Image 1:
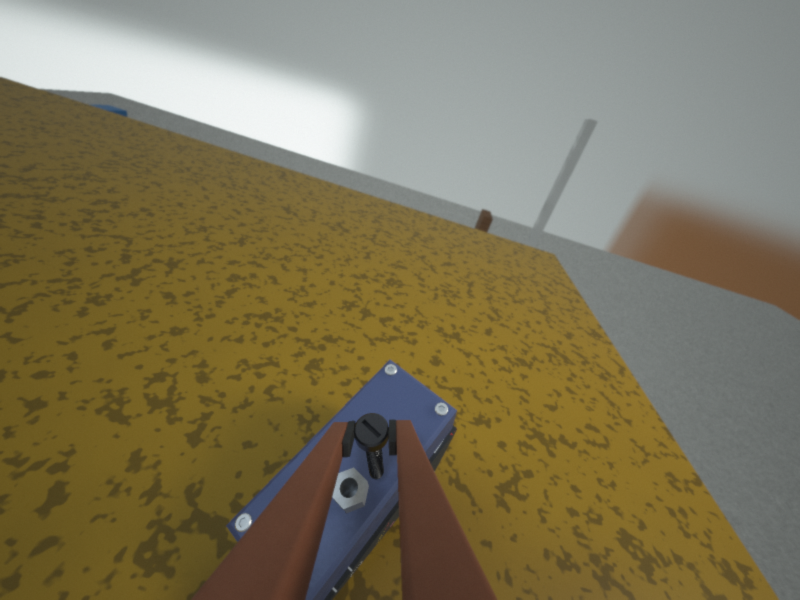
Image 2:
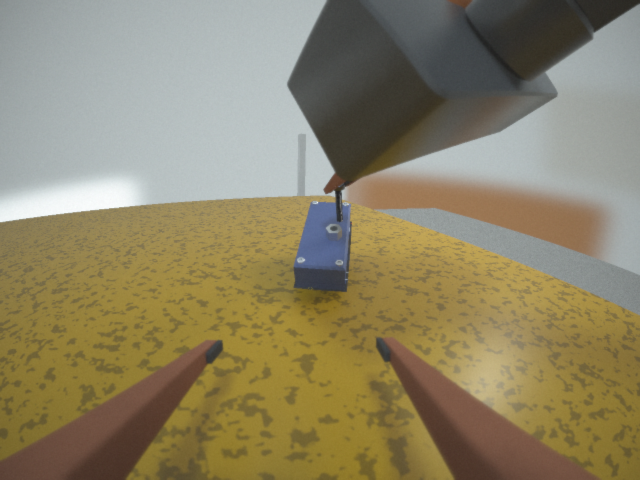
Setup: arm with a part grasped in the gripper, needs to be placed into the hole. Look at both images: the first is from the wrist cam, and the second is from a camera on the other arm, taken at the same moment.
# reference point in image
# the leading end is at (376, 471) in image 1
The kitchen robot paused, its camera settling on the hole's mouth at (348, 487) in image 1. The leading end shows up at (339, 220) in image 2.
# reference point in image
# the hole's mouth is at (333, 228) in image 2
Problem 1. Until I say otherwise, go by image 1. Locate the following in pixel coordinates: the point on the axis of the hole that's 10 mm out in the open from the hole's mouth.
(345, 481)
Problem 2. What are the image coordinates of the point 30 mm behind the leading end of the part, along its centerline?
(372, 438)
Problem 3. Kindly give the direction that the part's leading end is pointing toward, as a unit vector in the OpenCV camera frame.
[0.00, 0.73, 0.68]
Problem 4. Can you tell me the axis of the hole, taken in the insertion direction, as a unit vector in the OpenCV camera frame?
[0.01, 0.65, 0.76]
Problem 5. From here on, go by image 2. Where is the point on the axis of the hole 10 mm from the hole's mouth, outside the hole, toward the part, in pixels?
(333, 219)
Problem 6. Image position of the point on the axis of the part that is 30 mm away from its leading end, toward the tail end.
(338, 190)
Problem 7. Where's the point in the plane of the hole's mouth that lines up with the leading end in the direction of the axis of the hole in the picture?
(339, 221)
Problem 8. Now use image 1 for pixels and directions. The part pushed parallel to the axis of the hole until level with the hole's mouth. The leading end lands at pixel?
(376, 472)
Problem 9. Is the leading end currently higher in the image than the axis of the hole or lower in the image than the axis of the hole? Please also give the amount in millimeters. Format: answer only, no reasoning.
Higher, 5.4 mm
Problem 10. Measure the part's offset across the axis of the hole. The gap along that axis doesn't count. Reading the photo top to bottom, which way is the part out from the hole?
Toward the top
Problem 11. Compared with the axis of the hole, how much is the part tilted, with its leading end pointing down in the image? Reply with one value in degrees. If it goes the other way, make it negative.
6
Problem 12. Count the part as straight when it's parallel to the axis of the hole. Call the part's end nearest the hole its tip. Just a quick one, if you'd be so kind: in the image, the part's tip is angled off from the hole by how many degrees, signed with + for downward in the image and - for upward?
+6°
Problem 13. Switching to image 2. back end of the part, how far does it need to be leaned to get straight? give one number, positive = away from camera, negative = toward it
-5°
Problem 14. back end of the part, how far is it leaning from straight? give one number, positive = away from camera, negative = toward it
+5°
